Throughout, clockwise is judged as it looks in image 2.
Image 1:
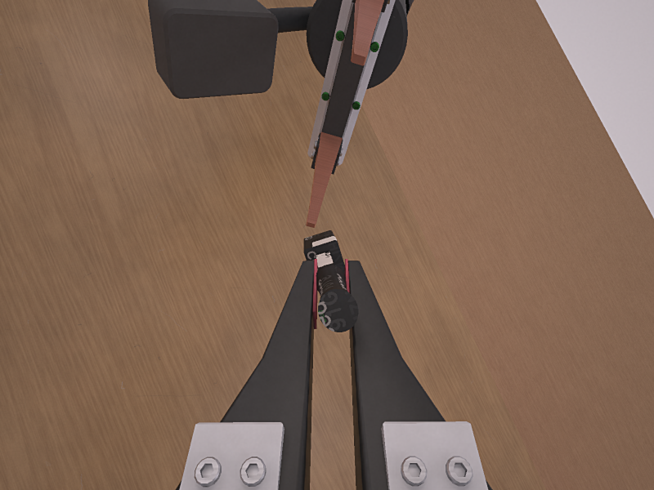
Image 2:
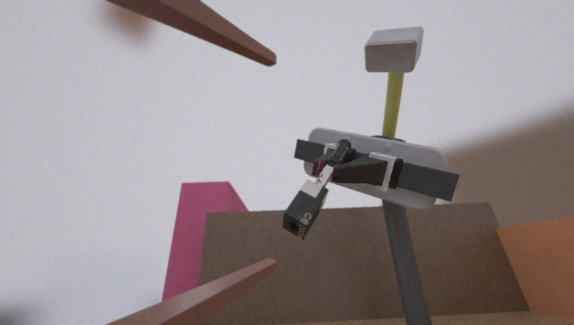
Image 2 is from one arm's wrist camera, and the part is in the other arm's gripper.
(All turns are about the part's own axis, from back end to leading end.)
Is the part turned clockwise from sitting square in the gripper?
yes
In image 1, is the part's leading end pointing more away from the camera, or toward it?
away
